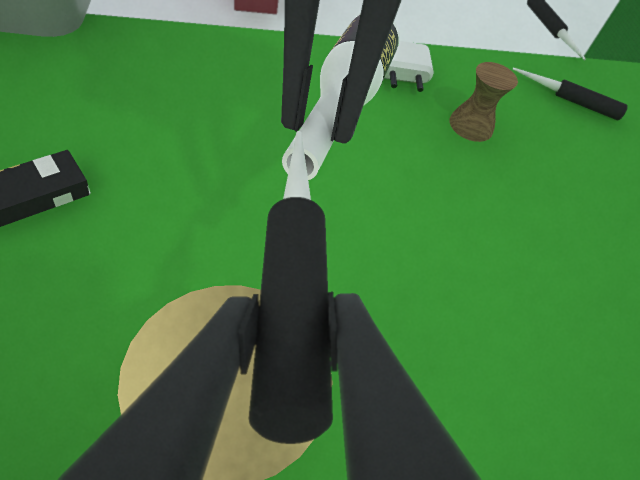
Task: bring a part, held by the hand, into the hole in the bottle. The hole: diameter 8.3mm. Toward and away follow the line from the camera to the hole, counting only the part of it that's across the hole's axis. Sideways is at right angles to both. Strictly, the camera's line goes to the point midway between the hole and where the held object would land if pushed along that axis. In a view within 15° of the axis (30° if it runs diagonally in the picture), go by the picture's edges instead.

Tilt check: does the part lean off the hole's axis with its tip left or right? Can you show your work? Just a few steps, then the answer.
Tip at [298, 133]
50 mm back along its center line: [295, 255]
If it were straight, that would be at [227, 245]
The difference has a component of 62.9 px right
At about 4.86 px/mm, that's 62.9 / 4.86 = 12.9 mm
Its tail end leans asin(12.9 / 50) = 15° that way, so its tip points left
Final answer: Left
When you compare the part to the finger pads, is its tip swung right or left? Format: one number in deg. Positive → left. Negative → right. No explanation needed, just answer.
0
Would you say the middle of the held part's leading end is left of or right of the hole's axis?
Left
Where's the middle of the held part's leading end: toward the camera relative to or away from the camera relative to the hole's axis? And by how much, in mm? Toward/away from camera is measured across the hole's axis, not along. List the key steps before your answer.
Tip at [298, 133], hole at [300, 164]
Gap along the axis ≈ 0.4 mm
Pushed straight in, it lands at [299, 132]
Its miss has a component of 26.5 px toward the camera
Scale that way ≈ 2.91 px/mm
Offset = 26.5 / 2.91 = 9.1 mm
Final answer: Toward, 9.1 mm
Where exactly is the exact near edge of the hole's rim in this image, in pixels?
[306, 154]
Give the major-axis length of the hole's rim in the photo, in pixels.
29 px
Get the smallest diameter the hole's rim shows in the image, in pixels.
23 px
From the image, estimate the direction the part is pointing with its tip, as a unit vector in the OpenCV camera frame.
[-0.03, -0.65, 0.76]
